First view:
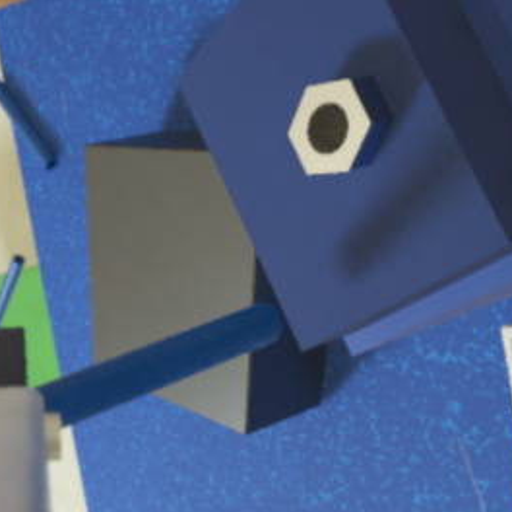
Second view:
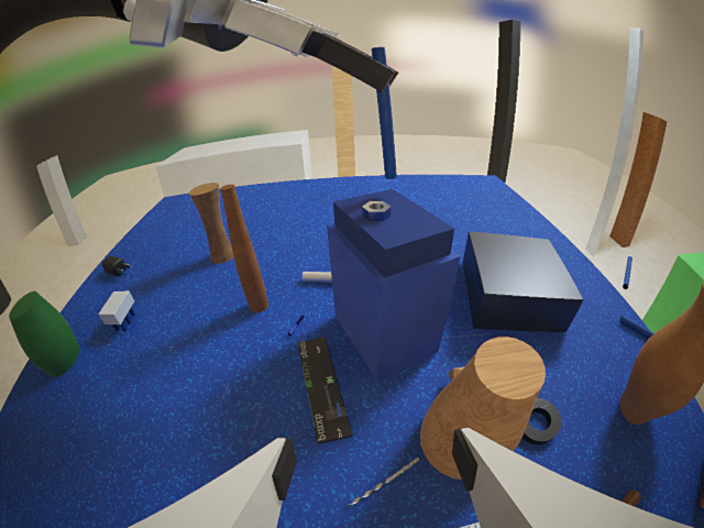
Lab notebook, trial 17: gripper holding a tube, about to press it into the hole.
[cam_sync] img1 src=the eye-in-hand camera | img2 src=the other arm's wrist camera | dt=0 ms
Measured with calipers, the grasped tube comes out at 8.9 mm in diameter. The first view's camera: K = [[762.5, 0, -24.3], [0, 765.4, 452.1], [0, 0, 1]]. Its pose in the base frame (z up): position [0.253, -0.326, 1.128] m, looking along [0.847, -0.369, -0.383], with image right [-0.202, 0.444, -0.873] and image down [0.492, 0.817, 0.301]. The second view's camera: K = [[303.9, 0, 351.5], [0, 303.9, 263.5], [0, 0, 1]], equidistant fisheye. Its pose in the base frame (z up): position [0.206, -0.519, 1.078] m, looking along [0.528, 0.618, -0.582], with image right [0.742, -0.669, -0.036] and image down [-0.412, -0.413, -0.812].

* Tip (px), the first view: [264, 323]
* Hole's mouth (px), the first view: [327, 128]
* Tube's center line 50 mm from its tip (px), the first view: [84, 394]
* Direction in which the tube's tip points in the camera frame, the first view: [0.83, -0.33, 0.45]
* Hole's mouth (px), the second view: [376, 206]
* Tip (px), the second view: [390, 177]
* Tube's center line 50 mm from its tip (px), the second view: [384, 108]
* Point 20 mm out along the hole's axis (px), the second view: [376, 176]
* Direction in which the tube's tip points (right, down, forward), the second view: [0.12, 0.82, 0.56]
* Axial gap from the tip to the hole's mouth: 6.6 mm
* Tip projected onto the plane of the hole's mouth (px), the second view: [390, 185]
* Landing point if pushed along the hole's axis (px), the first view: [286, 316]

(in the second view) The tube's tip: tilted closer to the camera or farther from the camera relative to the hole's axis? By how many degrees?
Closer, 1 degree

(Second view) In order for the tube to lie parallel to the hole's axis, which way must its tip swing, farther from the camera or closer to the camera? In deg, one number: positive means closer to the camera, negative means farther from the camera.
-1

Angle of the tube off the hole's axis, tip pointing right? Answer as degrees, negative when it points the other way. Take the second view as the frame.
5

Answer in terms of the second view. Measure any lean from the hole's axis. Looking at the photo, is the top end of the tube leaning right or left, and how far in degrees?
Left, 5°

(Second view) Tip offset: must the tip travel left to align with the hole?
Yes

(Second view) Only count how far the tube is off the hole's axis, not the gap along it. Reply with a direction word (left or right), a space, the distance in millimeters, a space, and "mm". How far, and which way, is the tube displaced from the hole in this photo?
right 9.3 mm

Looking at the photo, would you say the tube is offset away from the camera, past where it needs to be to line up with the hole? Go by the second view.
Yes

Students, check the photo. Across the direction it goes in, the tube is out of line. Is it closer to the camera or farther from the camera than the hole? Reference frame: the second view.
Farther
